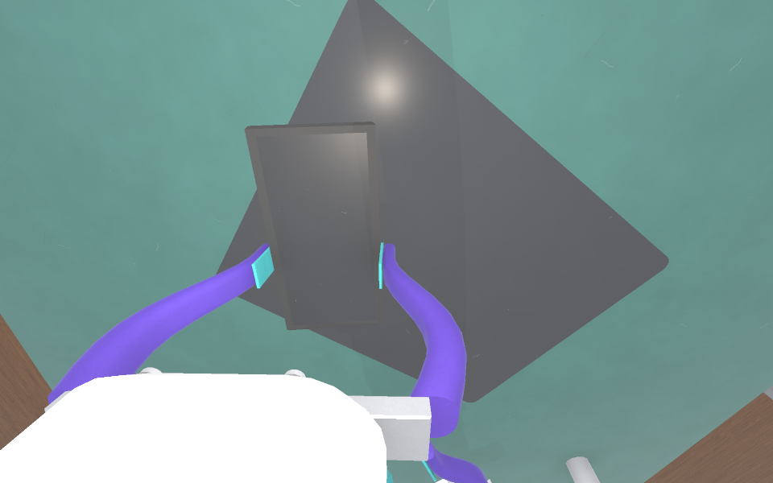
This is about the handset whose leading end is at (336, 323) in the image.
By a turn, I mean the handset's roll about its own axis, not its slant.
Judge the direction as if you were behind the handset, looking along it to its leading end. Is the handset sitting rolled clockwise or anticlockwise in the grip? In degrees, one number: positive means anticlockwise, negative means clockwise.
5.5
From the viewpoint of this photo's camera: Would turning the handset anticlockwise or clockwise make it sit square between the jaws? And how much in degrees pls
Clockwise, 5.5°
